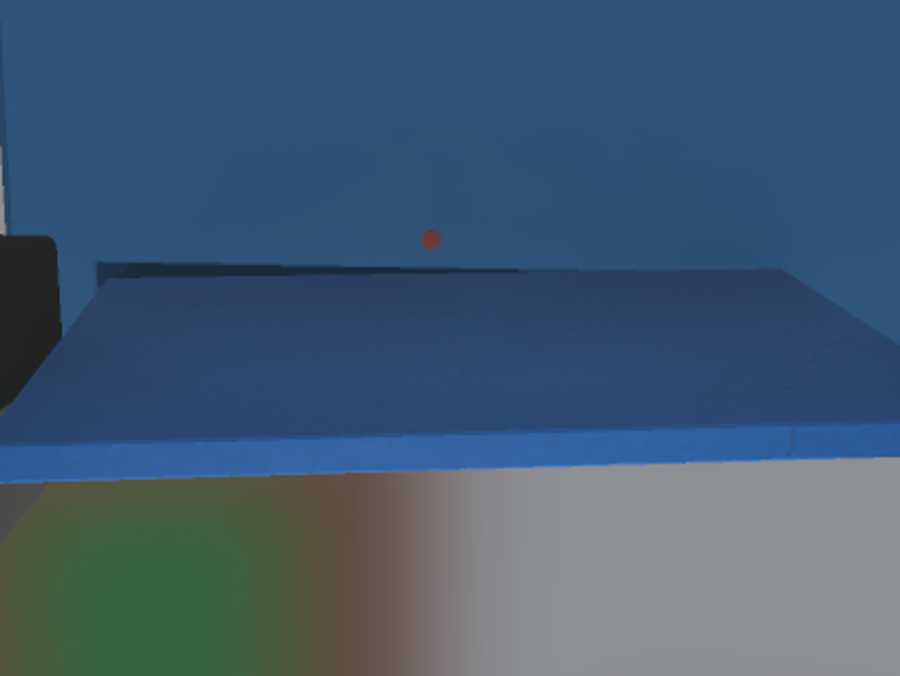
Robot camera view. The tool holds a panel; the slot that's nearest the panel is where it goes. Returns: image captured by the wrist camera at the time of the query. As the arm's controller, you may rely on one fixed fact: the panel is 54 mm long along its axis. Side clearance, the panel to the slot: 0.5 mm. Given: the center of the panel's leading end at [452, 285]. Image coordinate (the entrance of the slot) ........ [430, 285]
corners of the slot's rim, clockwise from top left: [96, 262], [763, 275], [761, 308], [97, 296]
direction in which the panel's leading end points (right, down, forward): [-0.11, -0.18, 0.98]
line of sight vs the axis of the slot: 14°

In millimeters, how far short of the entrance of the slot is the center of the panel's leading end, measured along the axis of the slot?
Unclear from nearly end-on: about 0 to 8 mm. A look from the side would settle it.
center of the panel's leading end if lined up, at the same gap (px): [428, 294]
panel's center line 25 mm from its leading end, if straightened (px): [444, 357]
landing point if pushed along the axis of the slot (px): [453, 277]

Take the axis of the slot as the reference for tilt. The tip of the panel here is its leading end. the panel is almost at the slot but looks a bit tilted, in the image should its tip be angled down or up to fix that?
its tip should be angled up.

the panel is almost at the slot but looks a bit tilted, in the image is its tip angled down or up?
its tip is angled down.

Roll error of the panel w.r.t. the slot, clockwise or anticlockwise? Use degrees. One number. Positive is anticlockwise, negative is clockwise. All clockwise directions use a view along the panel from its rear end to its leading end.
1

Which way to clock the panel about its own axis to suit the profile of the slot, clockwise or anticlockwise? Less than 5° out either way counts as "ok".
ok

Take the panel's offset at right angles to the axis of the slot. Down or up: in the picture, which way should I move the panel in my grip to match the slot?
down

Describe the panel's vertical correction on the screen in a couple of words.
Move it down

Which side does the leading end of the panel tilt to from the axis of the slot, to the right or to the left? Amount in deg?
6° left

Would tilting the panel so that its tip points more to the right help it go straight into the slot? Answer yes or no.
yes
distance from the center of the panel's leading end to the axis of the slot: 2.6 mm
